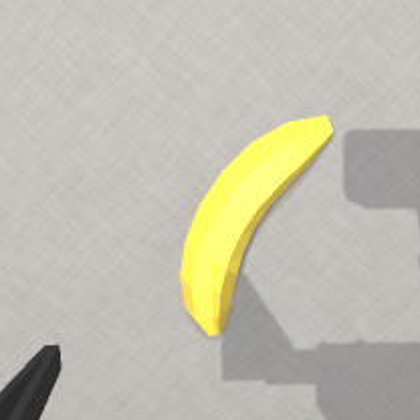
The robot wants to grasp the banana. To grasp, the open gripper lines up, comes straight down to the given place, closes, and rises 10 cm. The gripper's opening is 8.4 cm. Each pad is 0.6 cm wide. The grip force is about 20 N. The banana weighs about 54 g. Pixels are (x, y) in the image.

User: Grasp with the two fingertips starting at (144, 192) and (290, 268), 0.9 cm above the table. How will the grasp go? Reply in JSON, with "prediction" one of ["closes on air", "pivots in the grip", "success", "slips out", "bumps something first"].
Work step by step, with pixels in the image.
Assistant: Way in: clear.
The fingers overlap it by 1.6 cm from their tips.
Width at the pads: 2.9 cm
Once gripped, the pads press on it about 5° from head-on.
Weight: about 54 g
Center of mass: (236, 221), 1.0 cm horizontally from the middle of where it's gripped
The pads can hold that.
Answer: {"prediction": "success"}
